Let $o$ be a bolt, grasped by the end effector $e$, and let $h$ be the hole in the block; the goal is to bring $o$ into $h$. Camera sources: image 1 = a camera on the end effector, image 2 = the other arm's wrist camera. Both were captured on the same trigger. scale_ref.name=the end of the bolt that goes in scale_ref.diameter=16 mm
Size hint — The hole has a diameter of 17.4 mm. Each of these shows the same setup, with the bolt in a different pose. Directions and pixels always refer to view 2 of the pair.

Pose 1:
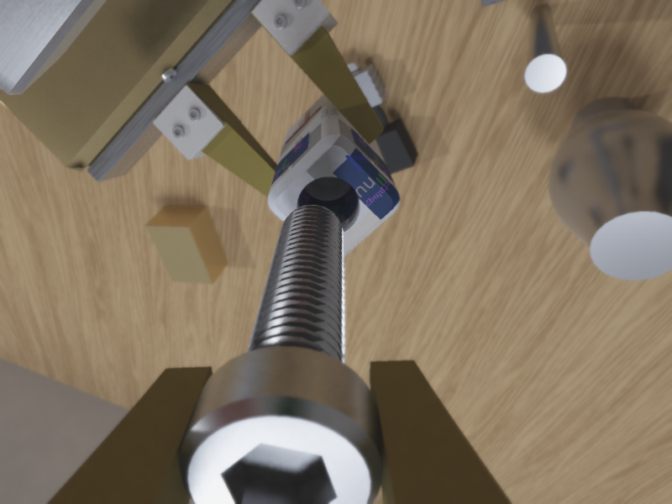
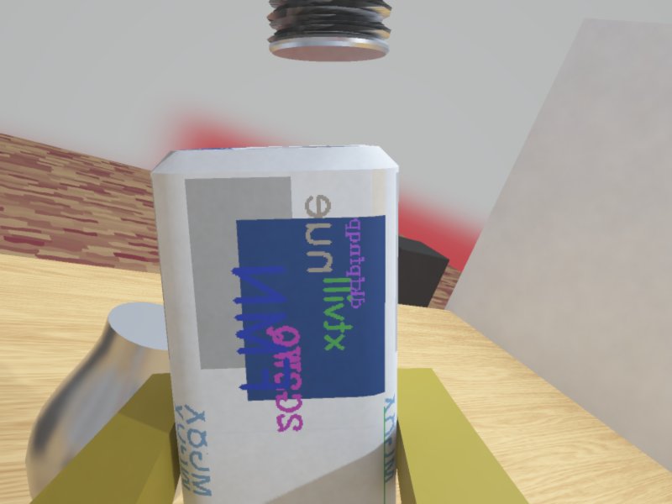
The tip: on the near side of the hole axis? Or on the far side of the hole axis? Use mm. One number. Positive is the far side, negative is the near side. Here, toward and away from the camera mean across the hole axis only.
-1.2
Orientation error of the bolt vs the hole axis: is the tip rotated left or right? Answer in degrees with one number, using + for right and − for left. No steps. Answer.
-2
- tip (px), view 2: (329, 54)
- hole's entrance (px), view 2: (295, 147)
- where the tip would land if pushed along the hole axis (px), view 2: (331, 146)

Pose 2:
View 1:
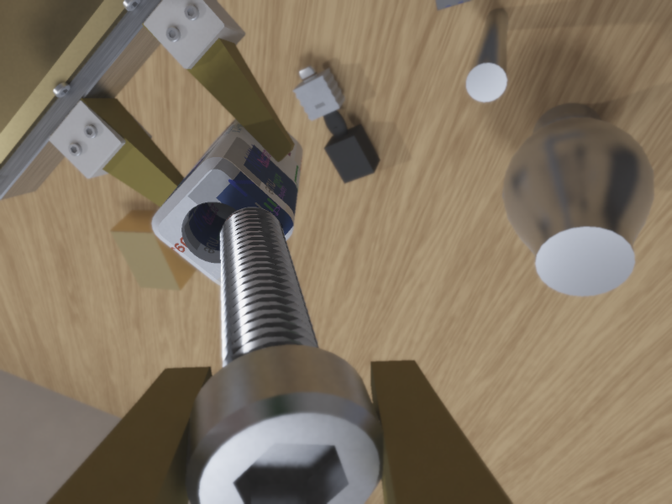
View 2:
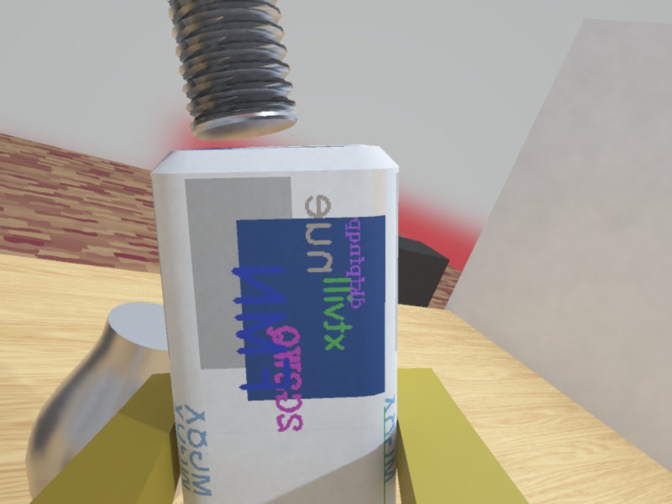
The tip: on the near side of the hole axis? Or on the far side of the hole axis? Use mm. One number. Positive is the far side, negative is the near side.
7.0
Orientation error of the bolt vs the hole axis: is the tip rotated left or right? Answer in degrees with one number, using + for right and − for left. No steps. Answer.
7
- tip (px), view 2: (246, 130)
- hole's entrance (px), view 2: (295, 147)
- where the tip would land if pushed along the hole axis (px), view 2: (247, 147)

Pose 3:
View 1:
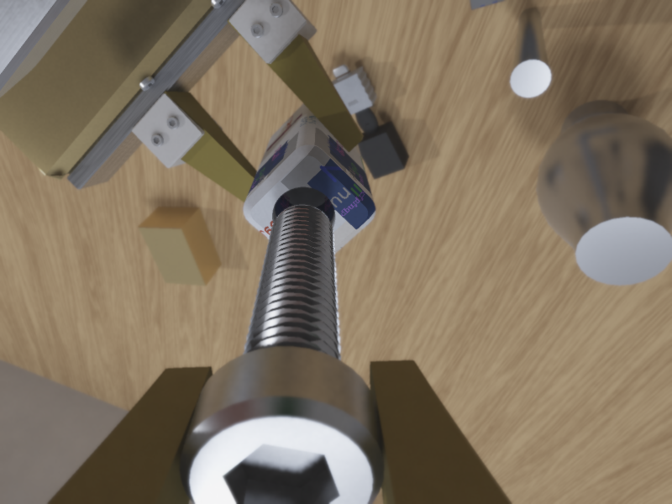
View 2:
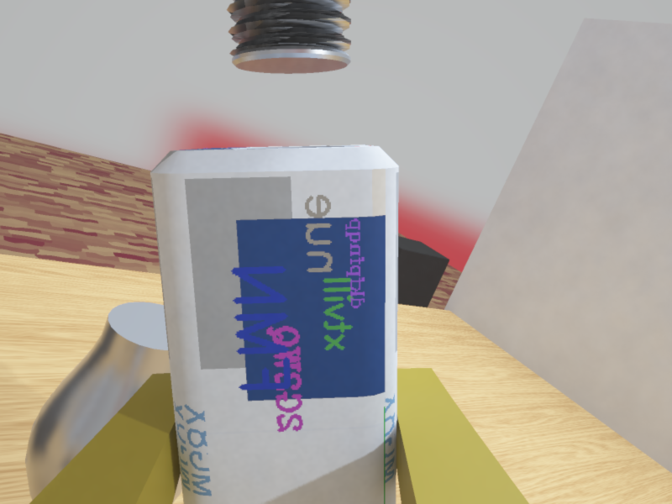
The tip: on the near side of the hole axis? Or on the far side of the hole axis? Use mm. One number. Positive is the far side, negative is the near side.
0.0
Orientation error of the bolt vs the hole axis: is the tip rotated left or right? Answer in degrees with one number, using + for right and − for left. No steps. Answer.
0
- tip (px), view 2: (292, 66)
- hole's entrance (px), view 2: (295, 147)
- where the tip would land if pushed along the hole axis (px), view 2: (295, 147)

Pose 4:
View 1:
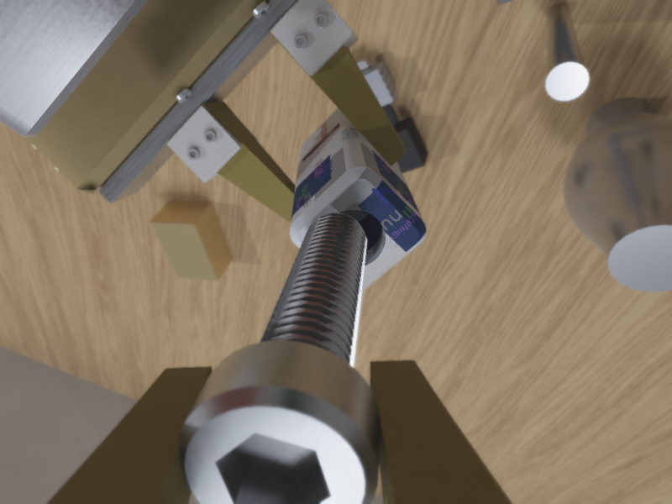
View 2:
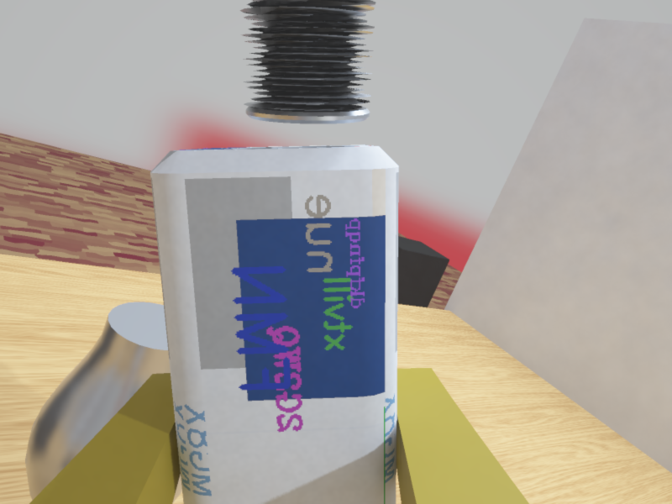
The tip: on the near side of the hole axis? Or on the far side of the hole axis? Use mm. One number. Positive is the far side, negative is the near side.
-4.4
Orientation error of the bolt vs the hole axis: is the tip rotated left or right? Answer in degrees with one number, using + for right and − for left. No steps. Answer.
-2
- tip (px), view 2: (308, 117)
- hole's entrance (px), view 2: (295, 147)
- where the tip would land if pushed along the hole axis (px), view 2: (309, 147)

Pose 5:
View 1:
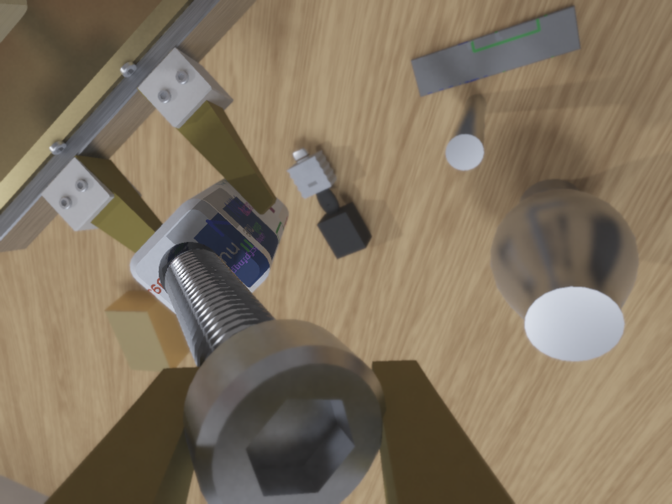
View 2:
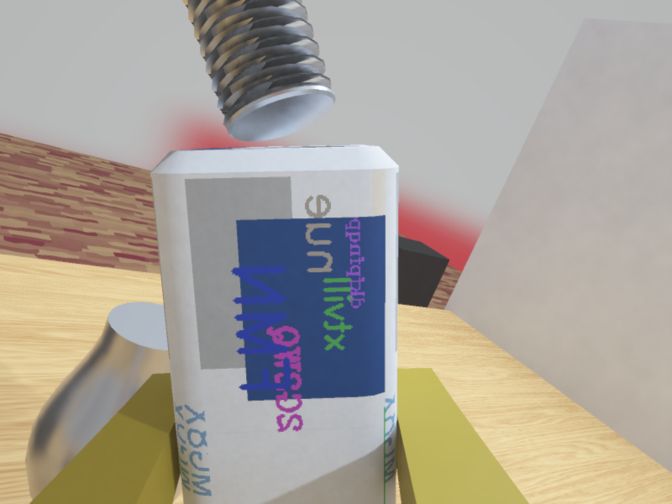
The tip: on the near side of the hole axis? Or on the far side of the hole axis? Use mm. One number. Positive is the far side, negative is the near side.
1.5
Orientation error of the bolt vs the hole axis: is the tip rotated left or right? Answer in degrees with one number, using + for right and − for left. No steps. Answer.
16
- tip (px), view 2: (283, 119)
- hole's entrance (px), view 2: (295, 147)
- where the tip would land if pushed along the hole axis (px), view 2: (284, 147)

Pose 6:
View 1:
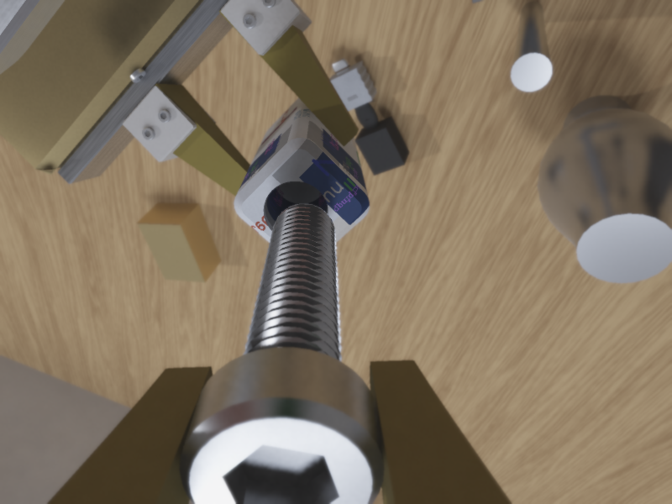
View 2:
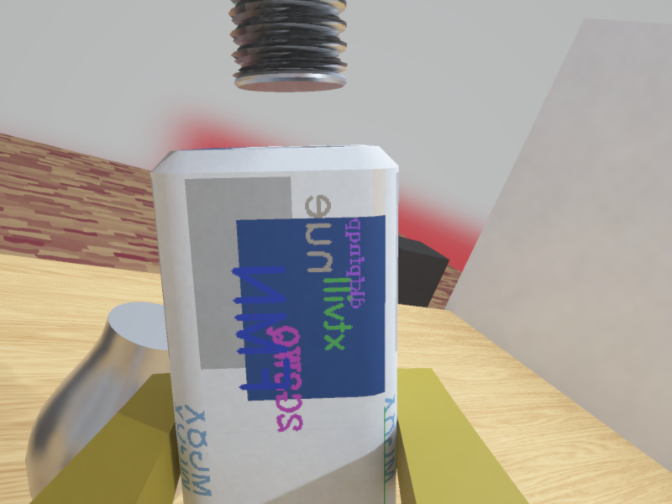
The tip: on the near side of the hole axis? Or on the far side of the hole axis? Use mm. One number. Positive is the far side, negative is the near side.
3.2
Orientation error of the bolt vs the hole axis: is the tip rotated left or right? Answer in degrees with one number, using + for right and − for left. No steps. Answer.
0
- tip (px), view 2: (291, 87)
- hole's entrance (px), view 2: (295, 147)
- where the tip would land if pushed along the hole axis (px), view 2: (293, 146)
